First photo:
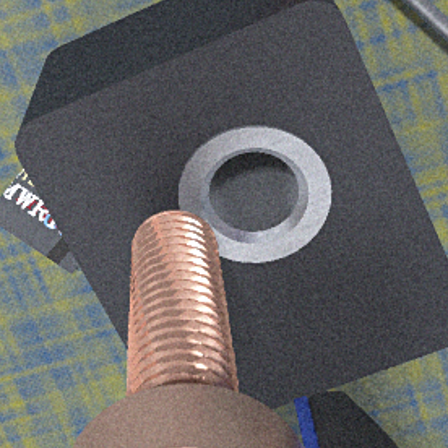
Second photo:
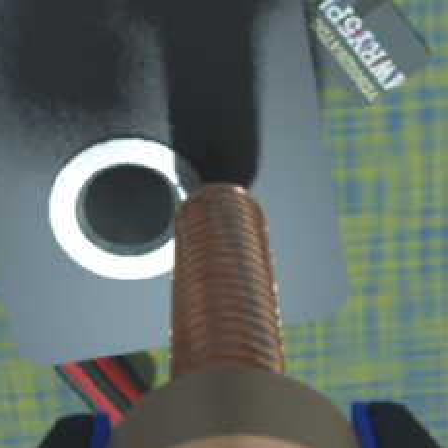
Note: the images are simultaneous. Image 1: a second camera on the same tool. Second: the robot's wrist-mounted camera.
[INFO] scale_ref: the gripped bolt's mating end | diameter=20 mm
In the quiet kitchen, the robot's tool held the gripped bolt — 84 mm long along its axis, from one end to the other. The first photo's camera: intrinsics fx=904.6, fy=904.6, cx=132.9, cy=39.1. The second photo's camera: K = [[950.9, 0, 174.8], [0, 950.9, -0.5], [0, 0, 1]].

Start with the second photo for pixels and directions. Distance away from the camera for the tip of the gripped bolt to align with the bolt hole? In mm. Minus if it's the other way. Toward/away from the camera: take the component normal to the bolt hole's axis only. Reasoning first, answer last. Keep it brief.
The second photo: tip at (219, 220), bolt hole at (128, 210)
The first photo: tip at (174, 246), bolt hole at (254, 196)
Let g be the gap along the axis, d the offset away from the second photo's camera, and s the offset to the right in the second photo
s ≈ 19.9 mm
In the second photo it looks 1.0 mm out along the axis: 0.52 g + 0.85 d - 0.07 s = 1.0
In the first photo it looks 8.2 mm out along the axis: 0.49 g - 0.87 d + 0.06 s = 8.2
Solving: g = 9.2 mm, d = -2.8 mm
So: +2.8
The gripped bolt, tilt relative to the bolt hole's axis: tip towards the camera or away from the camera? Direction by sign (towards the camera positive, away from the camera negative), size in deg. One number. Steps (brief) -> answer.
If it were straight, the gripped bolt would be seen about 32° from end-on
It's seen about 32° from end-on
Its rear end leans 32 - 32 = 0°
So: 0
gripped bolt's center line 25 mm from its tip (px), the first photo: (178, 313)
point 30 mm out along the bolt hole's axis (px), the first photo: (267, 269)
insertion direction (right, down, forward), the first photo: [0.04, -0.32, 0.95]
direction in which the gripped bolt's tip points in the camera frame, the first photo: [0.01, -0.32, 0.95]
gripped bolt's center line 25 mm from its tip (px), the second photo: (223, 291)
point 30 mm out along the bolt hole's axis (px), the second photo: (123, 292)
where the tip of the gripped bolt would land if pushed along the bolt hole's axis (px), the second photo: (217, 198)
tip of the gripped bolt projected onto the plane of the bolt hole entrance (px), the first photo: (174, 224)
